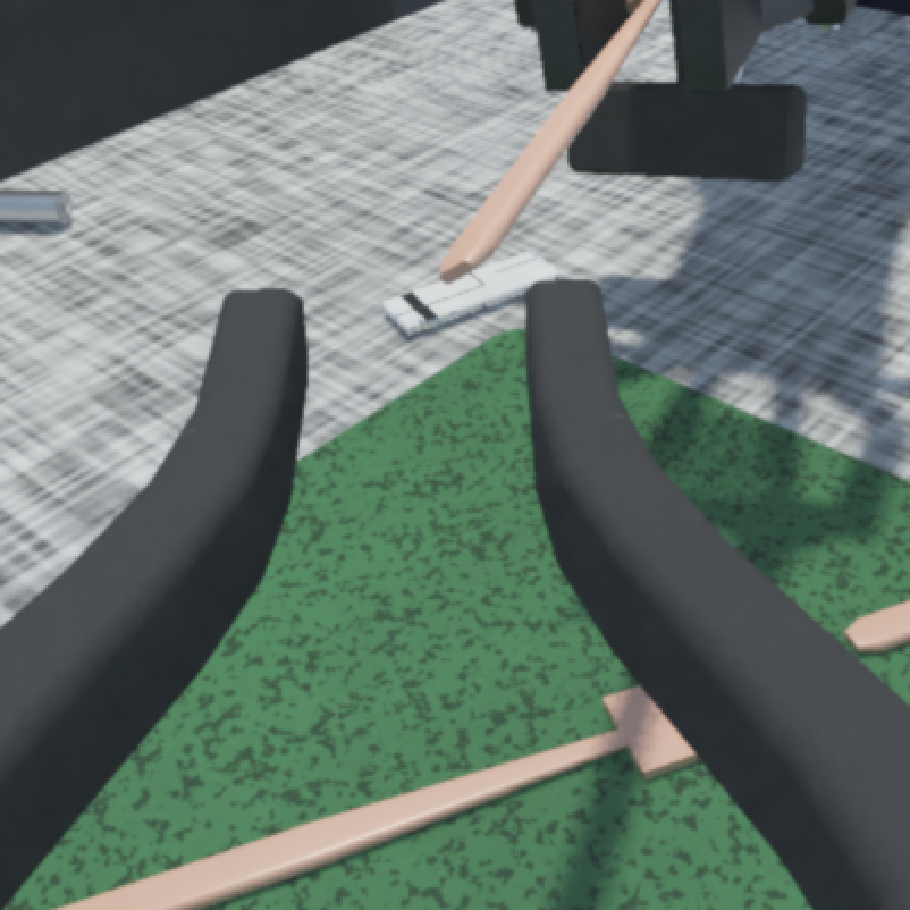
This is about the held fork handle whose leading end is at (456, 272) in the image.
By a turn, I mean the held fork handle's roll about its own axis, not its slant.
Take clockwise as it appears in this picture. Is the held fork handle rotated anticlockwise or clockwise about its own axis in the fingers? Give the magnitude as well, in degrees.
30 degrees anticlockwise
